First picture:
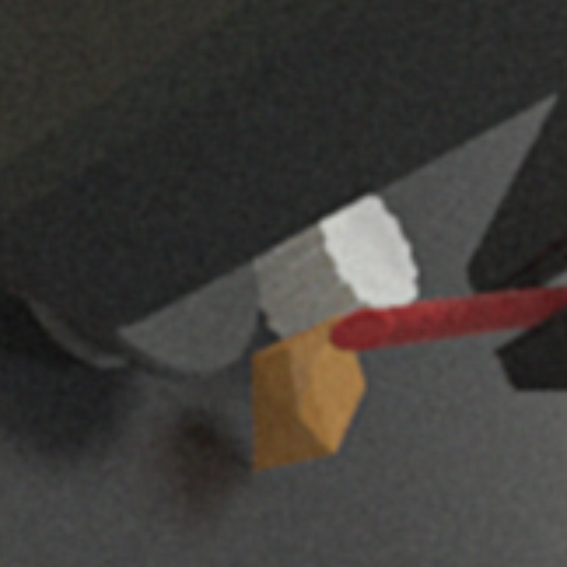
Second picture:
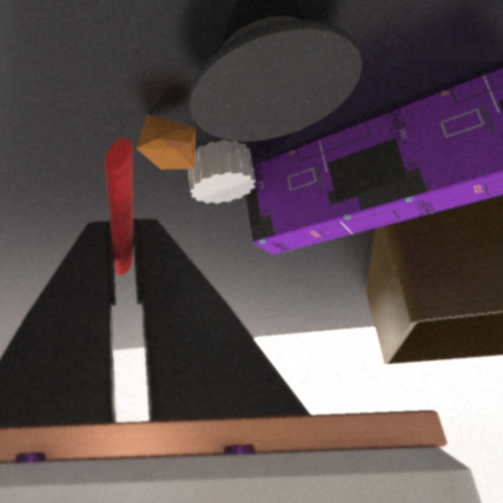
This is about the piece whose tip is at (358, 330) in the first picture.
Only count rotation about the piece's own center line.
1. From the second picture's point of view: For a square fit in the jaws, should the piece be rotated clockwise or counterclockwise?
counterclockwise
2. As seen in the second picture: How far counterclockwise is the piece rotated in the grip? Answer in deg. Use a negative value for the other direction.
-21
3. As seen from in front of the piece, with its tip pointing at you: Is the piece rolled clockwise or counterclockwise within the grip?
clockwise
